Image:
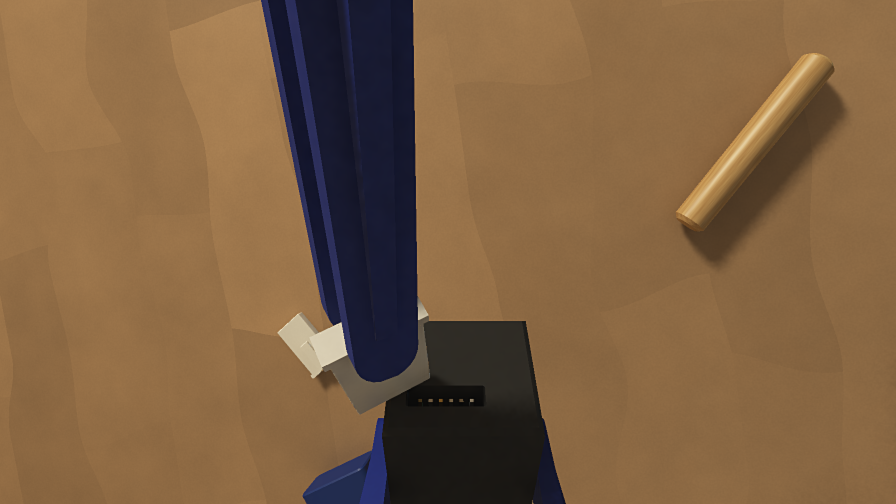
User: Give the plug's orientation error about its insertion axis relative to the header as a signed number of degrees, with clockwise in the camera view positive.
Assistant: -28°

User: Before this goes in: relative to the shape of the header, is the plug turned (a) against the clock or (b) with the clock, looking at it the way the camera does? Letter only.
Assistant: a

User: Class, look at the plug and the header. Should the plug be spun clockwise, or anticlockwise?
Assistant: clockwise

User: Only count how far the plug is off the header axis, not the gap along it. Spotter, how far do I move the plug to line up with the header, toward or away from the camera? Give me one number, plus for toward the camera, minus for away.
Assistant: +1.6 mm

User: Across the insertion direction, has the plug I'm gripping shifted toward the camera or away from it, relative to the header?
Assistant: It has shifted away from the camera.

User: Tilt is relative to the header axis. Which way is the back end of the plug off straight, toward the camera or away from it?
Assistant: Toward the camera, by 21°.

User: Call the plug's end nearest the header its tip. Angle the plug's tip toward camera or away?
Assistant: toward

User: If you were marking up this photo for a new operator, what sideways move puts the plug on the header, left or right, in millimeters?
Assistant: Right, 10.4 mm

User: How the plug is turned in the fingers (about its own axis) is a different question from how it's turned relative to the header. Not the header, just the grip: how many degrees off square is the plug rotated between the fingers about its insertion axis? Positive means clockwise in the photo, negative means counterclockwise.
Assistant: 3°

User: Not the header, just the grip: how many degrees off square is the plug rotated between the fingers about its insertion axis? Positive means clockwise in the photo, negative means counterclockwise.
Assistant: 3°

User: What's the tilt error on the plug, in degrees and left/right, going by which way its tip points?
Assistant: 3° right

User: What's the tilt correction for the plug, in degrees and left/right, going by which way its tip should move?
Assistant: 3° left

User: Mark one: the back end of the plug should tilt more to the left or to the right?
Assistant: right
